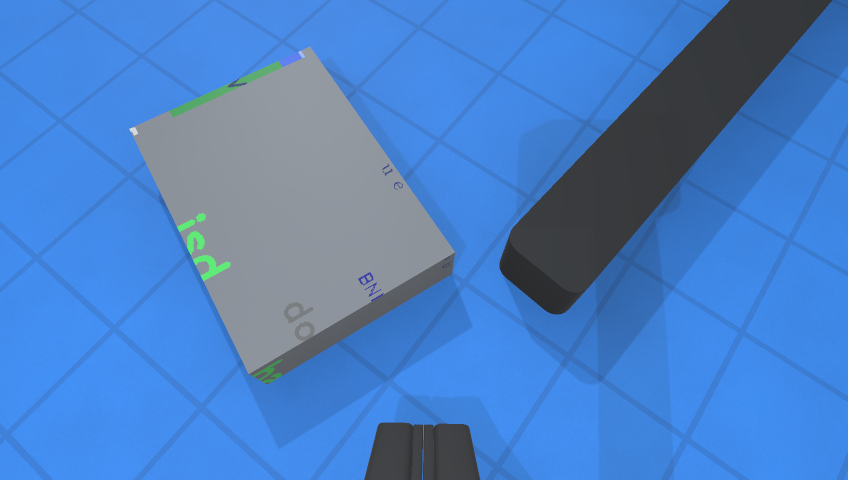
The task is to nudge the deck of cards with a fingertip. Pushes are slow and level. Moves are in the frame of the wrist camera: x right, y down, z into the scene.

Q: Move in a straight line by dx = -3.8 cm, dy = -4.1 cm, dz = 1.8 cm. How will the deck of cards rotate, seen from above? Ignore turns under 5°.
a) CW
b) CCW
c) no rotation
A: a
